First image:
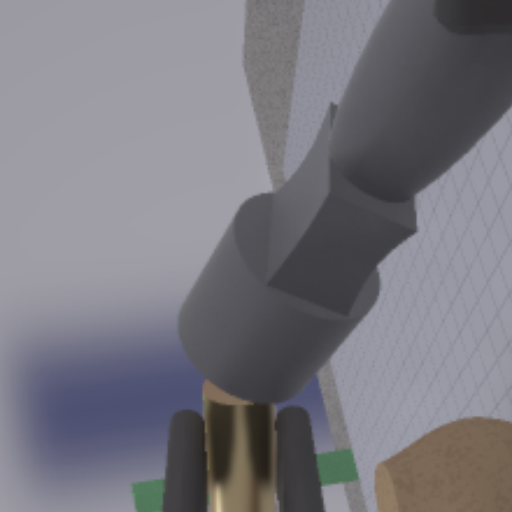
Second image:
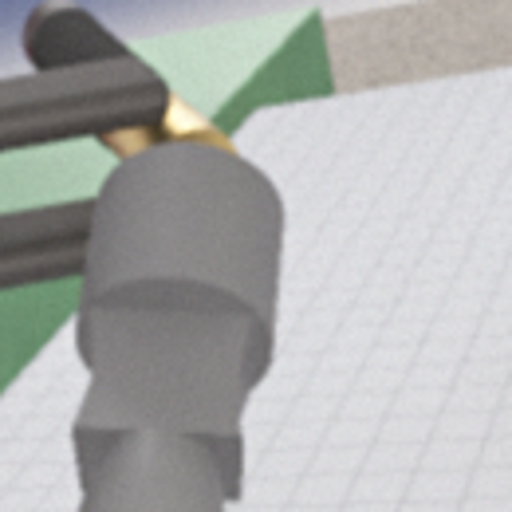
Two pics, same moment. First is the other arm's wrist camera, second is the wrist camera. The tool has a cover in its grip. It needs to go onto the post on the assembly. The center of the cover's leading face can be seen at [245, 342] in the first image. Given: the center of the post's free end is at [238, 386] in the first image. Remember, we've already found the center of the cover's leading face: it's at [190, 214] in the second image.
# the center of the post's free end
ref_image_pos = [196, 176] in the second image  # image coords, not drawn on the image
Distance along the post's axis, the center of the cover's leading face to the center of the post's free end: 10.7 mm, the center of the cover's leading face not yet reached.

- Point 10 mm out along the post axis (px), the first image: [236, 336]
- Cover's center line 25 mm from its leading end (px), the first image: [316, 243]
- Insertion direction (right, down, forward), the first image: [0.02, 0.85, 0.53]
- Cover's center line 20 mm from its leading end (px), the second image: [175, 330]
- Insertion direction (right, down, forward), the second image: [-0.22, -0.52, 0.83]
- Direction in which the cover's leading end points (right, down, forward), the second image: [0.12, -0.86, 0.49]
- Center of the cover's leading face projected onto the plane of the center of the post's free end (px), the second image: [169, 192]
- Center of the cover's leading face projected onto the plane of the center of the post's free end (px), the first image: [247, 397]

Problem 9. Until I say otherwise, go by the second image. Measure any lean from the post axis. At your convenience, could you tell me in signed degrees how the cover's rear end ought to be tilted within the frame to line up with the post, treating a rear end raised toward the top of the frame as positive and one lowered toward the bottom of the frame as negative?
+28°

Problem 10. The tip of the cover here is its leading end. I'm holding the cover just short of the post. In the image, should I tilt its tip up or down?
Down

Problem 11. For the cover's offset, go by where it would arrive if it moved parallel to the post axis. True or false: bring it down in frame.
False

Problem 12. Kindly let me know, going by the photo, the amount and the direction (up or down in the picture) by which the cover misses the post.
Down, 2 mm

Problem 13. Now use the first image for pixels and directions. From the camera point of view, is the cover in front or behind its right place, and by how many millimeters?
In front, 4 mm

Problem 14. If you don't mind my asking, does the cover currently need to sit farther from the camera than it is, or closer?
farther
